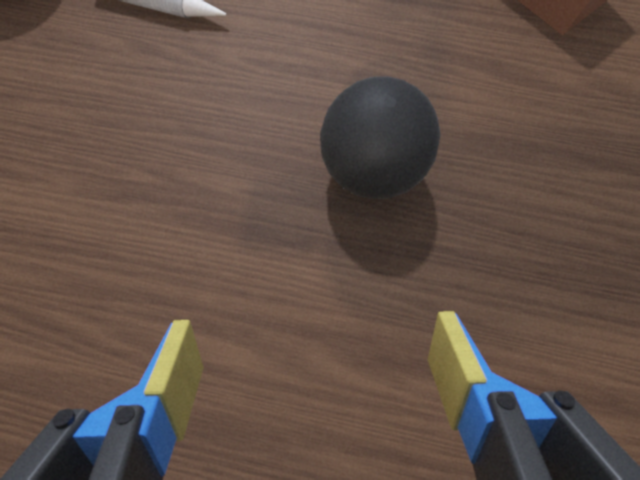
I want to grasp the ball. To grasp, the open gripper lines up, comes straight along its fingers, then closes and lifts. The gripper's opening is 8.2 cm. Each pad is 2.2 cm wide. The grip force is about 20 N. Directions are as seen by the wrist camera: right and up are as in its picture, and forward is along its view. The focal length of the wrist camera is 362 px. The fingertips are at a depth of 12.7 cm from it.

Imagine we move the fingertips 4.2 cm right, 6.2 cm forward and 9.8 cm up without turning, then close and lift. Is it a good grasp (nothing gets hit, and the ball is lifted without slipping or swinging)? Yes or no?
Yes
